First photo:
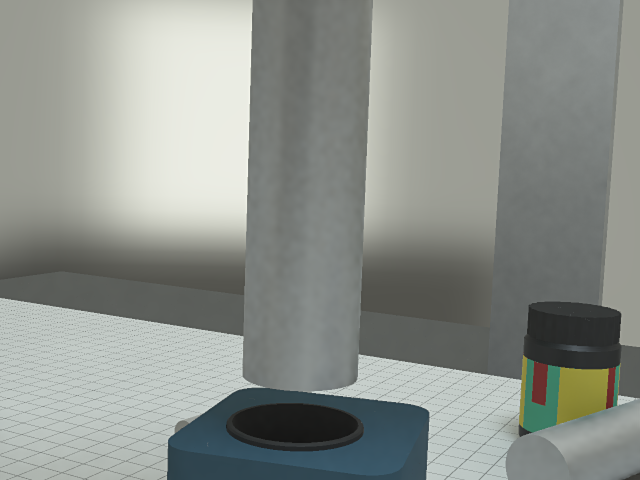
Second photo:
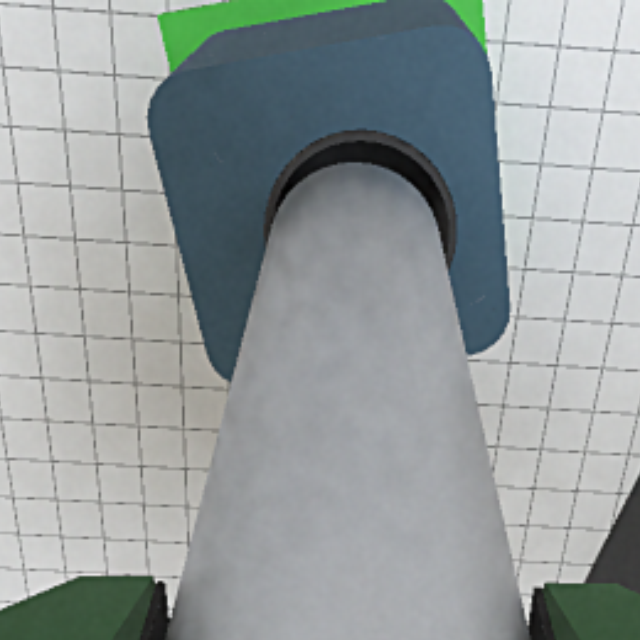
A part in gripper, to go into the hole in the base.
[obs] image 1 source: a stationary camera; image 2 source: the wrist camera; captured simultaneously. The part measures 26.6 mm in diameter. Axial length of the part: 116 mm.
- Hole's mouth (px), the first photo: (295, 422)
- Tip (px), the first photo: (300, 375)
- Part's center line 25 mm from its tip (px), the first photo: (303, 268)
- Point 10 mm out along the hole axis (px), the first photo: (296, 379)
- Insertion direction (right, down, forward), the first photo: [-0.04, 0.99, 0.10]
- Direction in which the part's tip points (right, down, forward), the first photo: [-0.04, 0.99, 0.10]
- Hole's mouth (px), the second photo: (360, 236)
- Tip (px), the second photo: (354, 253)
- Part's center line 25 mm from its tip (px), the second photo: (354, 309)
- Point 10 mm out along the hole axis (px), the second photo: (360, 254)
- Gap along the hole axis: 10.8 mm
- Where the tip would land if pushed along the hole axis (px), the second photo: (355, 234)
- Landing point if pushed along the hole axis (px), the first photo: (298, 421)
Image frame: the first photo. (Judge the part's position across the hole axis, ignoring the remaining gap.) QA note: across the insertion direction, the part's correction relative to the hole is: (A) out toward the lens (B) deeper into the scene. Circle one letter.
A
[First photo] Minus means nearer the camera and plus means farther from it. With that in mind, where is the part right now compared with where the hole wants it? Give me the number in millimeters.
+0.6 mm
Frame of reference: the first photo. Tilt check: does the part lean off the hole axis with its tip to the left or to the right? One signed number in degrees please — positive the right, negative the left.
0
